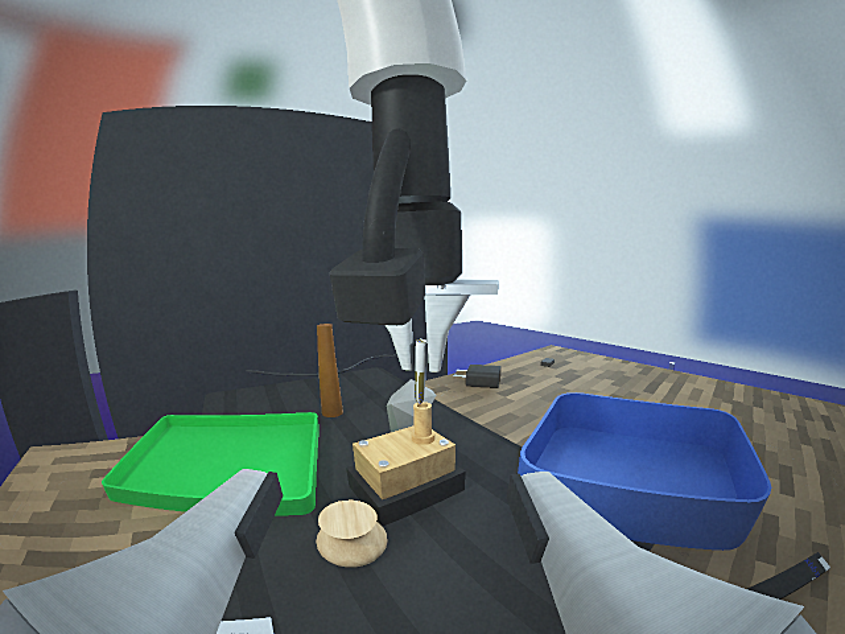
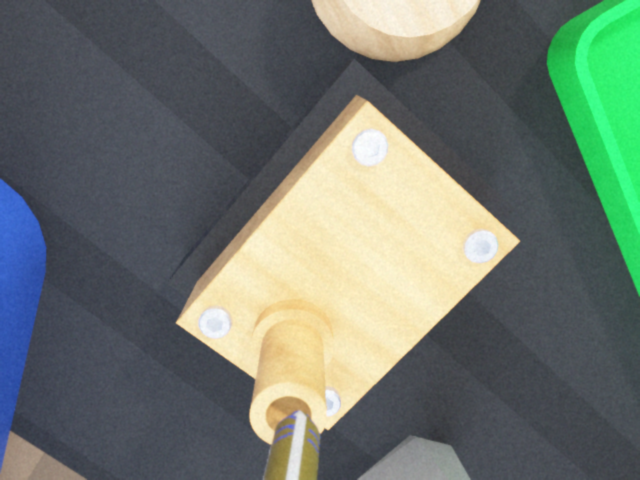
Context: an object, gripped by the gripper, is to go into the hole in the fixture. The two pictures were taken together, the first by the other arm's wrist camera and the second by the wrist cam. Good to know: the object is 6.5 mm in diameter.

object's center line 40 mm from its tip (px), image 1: x=421, y=343
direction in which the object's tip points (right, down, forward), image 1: [-0.02, 0.96, 0.28]

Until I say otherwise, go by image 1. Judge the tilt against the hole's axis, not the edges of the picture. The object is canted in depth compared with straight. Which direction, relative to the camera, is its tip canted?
Away from the camera
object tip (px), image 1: x=419, y=402
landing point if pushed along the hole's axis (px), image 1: x=419, y=405
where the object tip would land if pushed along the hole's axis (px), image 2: x=299, y=411

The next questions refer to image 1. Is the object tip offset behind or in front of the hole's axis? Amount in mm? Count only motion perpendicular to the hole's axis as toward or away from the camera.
in front, 0.3 mm
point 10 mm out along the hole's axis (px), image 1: x=422, y=391
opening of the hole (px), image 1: x=422, y=405
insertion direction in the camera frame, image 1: [0.02, 0.99, 0.15]

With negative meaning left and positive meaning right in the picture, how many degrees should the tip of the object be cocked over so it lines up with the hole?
2°

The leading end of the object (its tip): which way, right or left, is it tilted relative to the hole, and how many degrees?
Left, 2°
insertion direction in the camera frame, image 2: [-0.03, -0.31, 0.95]
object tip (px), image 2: x=299, y=421
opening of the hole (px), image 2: x=288, y=415
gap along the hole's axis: 2.2 mm
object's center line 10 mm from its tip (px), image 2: x=292, y=464

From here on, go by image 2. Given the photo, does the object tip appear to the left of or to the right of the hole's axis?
right

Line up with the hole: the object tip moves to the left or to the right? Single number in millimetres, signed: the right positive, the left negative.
-1.6
